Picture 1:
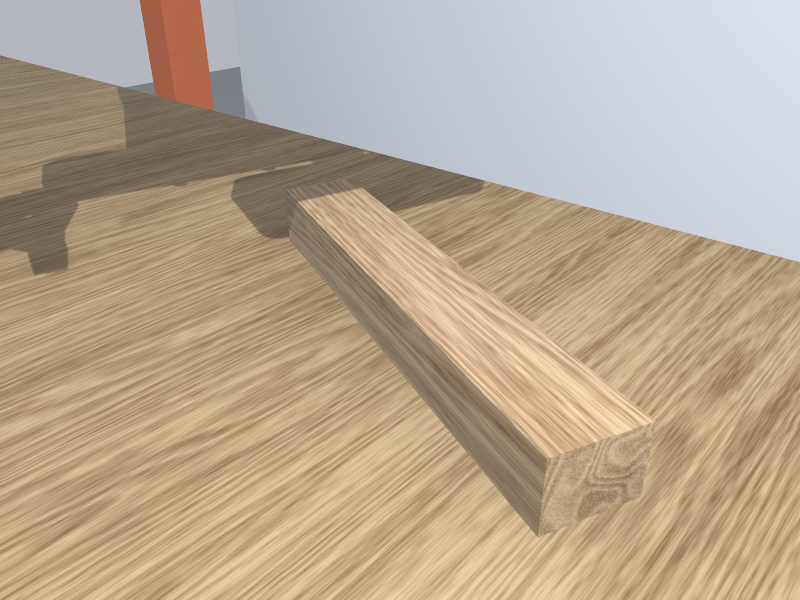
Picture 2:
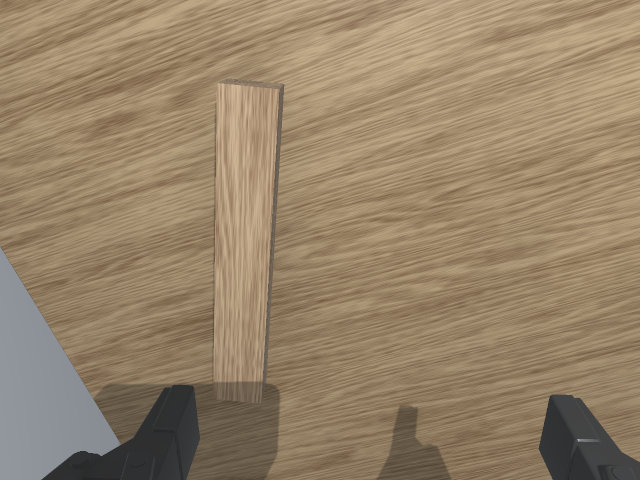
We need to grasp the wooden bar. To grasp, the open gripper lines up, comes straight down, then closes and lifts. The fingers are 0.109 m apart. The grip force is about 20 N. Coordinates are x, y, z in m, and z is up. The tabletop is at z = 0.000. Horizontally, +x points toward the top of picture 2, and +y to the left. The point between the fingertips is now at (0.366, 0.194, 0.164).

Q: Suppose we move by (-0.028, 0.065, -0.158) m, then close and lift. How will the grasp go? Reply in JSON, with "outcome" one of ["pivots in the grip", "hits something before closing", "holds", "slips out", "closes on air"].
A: {"outcome": "holds"}

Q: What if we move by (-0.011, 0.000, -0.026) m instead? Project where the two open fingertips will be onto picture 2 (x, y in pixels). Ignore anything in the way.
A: (218, 387) and (512, 394)

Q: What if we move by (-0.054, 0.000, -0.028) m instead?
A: (227, 469) and (496, 478)

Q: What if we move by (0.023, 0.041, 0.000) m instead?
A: (58, 349) and (417, 358)

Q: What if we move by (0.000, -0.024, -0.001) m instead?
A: (272, 412) and (619, 421)

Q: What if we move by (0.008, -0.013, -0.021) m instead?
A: (246, 354) and (562, 361)

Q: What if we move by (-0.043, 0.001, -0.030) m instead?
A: (223, 446) and (495, 454)
